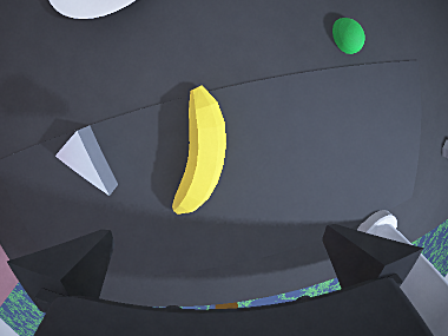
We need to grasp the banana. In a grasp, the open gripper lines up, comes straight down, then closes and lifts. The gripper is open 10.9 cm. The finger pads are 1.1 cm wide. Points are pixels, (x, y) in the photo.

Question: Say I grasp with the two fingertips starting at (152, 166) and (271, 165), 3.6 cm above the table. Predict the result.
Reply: The fingers miss it, and close on air.
